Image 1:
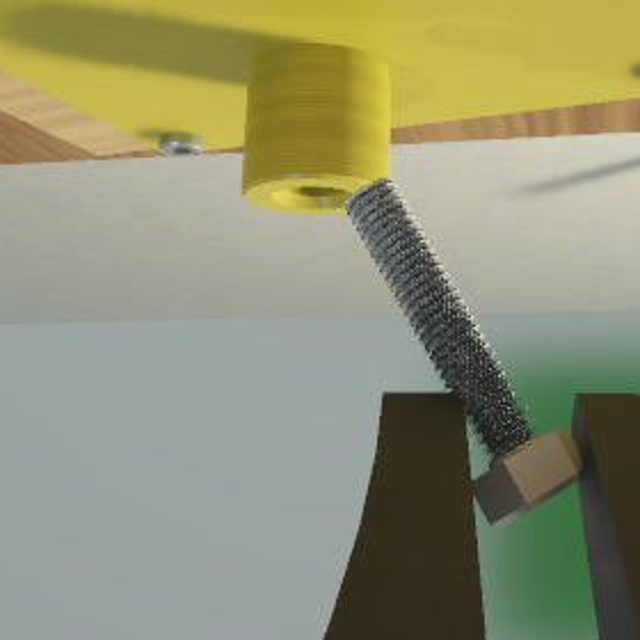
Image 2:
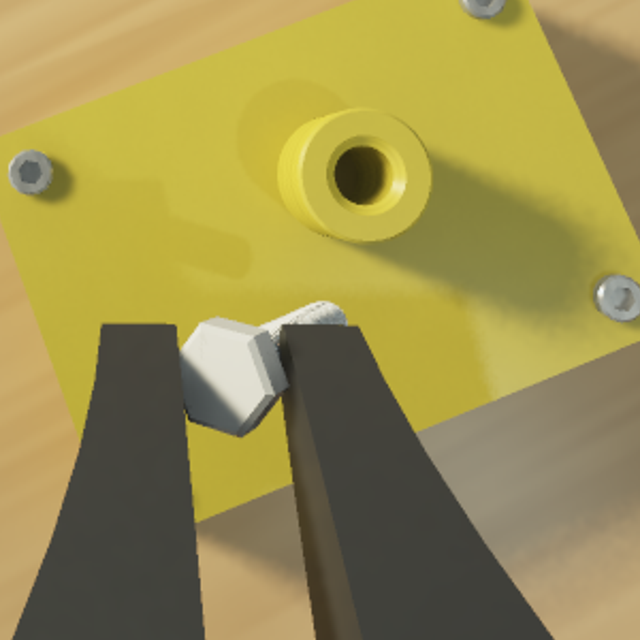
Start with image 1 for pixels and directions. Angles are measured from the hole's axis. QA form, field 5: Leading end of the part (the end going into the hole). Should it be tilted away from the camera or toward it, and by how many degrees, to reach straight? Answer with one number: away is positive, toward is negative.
-3.8°

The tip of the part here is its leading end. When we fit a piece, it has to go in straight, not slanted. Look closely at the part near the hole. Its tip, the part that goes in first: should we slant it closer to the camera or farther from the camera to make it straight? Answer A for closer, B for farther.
A

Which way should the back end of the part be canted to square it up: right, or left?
It should be canted left.

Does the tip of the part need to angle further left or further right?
Further right

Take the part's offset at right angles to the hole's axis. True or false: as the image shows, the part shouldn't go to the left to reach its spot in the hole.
False

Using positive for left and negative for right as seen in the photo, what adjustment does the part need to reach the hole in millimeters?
+4.8 mm

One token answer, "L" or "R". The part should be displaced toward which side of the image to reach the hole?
L

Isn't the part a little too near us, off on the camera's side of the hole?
Yes
